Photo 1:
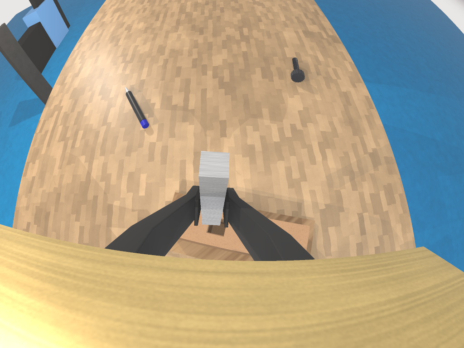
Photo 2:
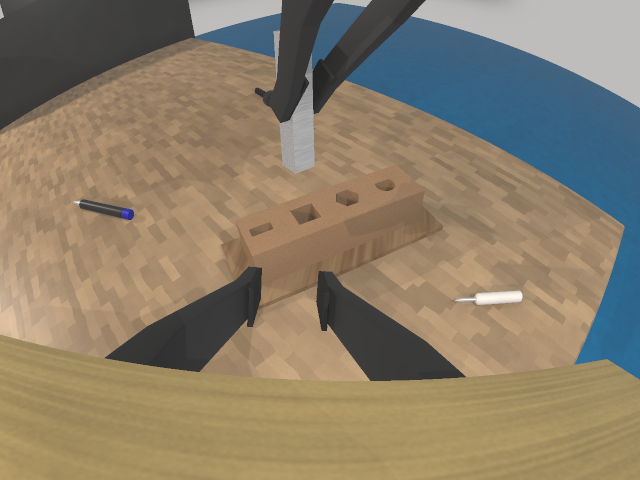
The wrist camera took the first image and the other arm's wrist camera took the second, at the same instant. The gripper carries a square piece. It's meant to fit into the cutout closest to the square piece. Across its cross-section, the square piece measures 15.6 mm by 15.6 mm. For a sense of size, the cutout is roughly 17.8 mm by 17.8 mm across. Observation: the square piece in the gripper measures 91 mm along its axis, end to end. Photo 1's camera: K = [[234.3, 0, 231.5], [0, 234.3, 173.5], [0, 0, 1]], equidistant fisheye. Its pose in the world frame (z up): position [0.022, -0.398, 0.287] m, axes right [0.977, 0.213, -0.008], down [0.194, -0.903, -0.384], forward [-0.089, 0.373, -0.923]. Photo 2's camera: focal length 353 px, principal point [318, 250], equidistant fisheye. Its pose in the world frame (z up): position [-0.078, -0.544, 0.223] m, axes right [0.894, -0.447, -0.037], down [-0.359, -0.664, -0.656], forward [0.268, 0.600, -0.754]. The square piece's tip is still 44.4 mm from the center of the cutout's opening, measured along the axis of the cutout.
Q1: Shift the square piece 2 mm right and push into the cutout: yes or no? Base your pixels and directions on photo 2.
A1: No. Swing the square piece's upper end 8 degrees towards the camera, pivoting on its tip. Roll it 11 degrees clockwise, as seen from its upper end. Then make that move, and guide it straight in.
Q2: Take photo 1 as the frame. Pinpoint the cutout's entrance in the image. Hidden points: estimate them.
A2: [217, 225]
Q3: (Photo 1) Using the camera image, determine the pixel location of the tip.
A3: [211, 216]
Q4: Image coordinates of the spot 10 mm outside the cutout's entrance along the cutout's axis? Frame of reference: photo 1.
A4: [216, 224]
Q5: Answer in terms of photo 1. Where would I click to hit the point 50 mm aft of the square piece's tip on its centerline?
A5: [212, 194]
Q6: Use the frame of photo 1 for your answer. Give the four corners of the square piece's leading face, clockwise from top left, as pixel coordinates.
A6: [203, 207], [220, 208], [220, 225], [202, 224]
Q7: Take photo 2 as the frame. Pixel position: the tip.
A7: [298, 165]
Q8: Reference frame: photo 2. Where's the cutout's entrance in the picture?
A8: [305, 212]
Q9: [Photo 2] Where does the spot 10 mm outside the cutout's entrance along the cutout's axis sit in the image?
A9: [304, 202]
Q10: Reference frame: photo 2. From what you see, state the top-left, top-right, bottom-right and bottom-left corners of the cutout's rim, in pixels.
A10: [290, 209], [311, 202], [321, 215], [299, 223]
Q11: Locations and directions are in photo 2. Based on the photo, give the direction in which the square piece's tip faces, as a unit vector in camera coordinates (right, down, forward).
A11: [0.02, 0.76, 0.65]
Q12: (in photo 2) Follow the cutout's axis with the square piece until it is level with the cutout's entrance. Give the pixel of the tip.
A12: [302, 213]
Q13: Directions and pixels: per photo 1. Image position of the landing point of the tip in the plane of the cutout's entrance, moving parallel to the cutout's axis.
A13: [215, 225]
